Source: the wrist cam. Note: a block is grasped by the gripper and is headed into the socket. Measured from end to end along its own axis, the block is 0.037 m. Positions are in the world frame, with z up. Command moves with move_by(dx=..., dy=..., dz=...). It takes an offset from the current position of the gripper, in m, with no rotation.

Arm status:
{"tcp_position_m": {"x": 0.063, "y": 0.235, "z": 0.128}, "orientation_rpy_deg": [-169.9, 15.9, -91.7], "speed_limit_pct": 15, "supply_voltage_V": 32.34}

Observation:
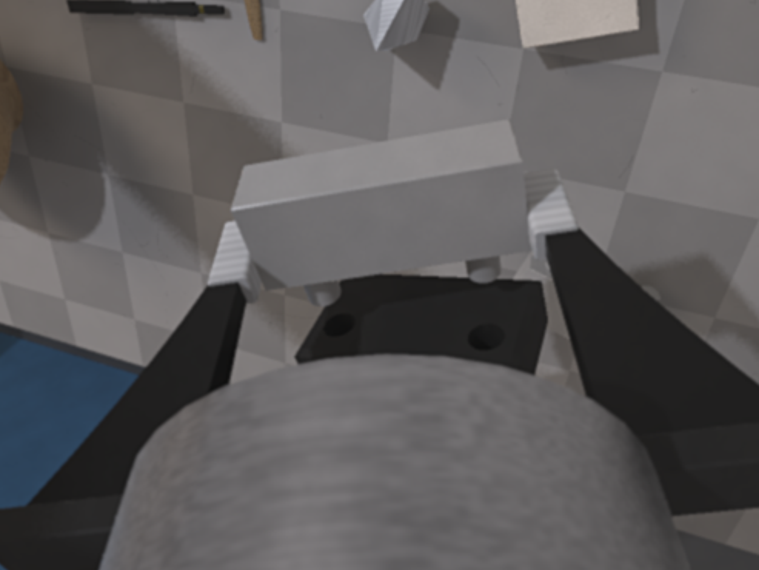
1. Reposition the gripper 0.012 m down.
move_by(dx=0.000, dy=0.000, dz=-0.012)
